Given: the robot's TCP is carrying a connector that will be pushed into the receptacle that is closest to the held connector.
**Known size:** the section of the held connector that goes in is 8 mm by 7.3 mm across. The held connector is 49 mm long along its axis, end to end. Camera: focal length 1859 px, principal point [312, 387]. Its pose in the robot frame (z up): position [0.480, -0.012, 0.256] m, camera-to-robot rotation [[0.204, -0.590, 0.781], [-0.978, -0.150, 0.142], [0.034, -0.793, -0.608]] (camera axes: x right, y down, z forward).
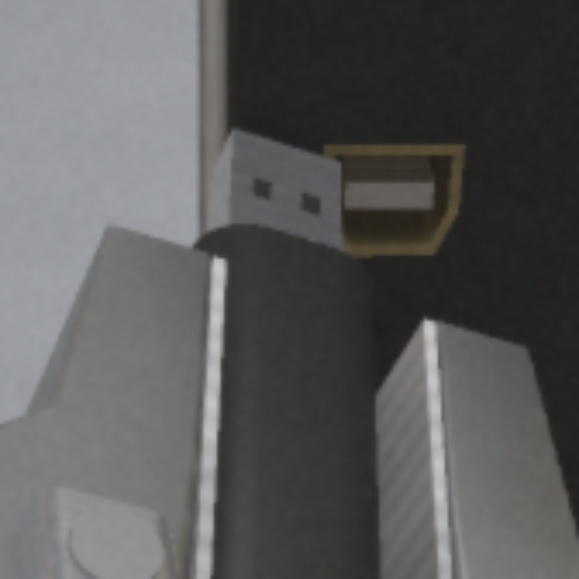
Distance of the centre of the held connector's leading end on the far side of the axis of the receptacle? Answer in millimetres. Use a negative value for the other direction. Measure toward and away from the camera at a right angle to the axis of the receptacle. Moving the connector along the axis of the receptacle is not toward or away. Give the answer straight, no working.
-3.6
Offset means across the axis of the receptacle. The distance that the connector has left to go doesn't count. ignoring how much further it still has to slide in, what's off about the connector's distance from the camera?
it's too close
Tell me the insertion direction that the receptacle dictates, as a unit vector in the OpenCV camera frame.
[-0.07, -0.61, 0.79]
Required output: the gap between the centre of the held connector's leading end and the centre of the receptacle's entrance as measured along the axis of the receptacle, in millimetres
0.7 mm
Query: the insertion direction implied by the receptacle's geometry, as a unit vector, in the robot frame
[0.96, 0.27, 0.00]
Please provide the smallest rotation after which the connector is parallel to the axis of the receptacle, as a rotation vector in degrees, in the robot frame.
[-2, 8, 4]
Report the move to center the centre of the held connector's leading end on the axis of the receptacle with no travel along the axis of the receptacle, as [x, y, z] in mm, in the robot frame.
[2.4, -8.5, -2.2]
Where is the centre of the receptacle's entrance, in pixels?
[390, 201]
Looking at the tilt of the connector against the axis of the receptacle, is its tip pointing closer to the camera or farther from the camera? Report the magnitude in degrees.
closer, 8°
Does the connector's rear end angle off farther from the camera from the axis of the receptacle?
yes
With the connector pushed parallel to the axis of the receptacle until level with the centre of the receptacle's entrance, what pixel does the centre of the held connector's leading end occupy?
[268, 175]
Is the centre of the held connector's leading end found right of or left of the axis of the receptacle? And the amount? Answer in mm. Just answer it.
left, 8.4 mm
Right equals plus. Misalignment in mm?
-8.4 mm
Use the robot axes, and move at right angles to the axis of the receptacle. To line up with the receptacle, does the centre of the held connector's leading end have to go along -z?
yes
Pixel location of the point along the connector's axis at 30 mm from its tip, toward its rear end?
[260, 507]
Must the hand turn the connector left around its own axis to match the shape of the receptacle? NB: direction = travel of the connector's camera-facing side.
yes
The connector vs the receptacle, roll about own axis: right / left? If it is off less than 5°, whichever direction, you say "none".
right
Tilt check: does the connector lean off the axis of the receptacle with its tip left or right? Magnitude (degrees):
right, 5°
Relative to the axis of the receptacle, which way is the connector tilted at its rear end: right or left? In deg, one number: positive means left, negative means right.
+5
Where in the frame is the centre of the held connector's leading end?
[268, 180]
